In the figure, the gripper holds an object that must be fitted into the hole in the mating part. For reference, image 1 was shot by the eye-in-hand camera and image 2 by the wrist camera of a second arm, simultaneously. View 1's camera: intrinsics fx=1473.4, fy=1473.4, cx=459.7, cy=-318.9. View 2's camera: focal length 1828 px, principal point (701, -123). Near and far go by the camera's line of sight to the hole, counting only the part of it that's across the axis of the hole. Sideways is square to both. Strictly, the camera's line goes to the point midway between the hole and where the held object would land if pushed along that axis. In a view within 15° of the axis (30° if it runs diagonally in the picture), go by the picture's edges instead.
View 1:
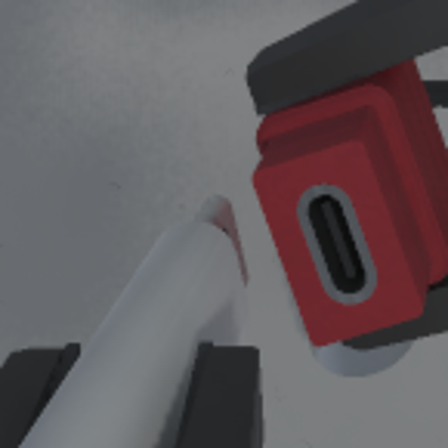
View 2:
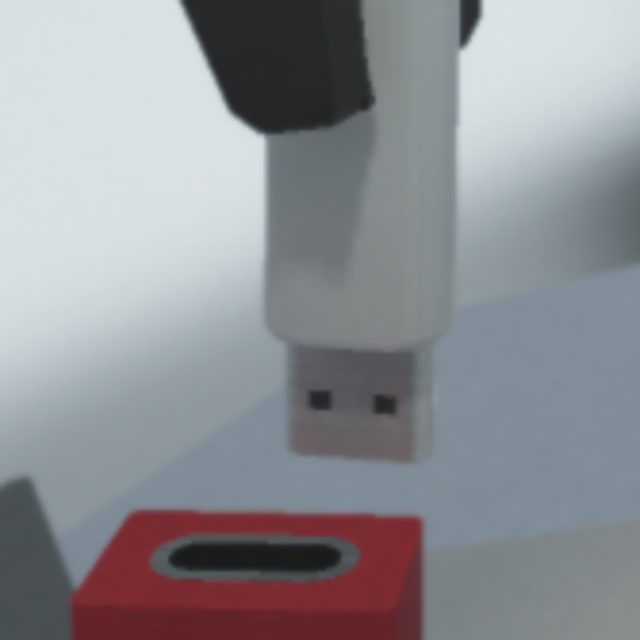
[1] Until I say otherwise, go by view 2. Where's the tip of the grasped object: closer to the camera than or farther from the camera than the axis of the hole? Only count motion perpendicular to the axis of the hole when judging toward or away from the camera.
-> farther
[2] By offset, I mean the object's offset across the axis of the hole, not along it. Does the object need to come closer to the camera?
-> Yes.
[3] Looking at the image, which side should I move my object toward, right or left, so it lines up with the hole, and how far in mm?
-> Left, 5.4 mm
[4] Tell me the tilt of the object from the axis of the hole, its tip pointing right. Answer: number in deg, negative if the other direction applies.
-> -0.7
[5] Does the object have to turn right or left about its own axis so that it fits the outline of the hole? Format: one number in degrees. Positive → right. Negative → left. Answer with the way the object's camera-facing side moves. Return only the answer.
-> 7.0
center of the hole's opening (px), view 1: (337, 244)
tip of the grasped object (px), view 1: (226, 242)
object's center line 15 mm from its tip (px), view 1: (173, 336)
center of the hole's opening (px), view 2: (255, 558)
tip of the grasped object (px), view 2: (359, 452)
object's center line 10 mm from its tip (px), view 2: (360, 275)
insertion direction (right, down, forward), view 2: [-0.02, 0.99, 0.12]
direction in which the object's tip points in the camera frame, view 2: [-0.03, 0.99, 0.10]
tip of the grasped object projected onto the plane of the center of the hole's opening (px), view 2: (359, 488)
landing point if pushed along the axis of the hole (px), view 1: (232, 230)
